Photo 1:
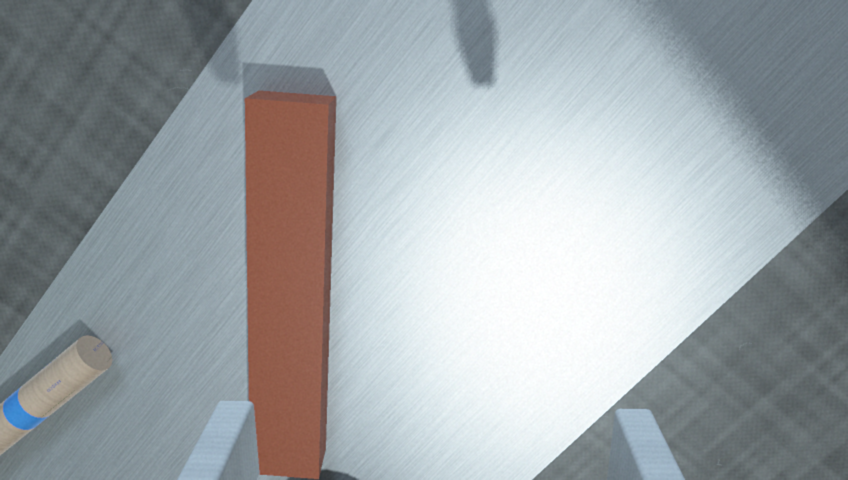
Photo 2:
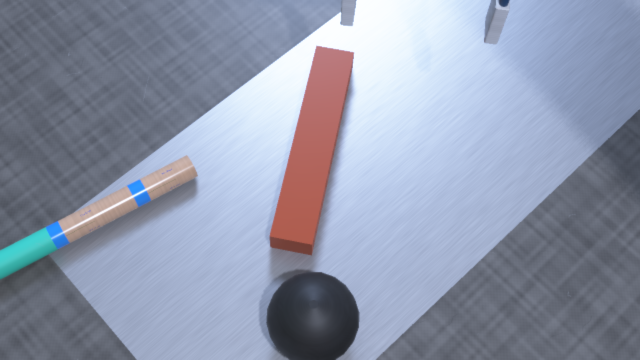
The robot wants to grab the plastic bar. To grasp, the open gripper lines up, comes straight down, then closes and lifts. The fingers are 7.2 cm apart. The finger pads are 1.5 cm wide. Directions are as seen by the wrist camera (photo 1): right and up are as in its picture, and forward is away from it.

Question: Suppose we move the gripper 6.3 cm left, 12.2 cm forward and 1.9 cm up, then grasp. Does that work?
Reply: Yes
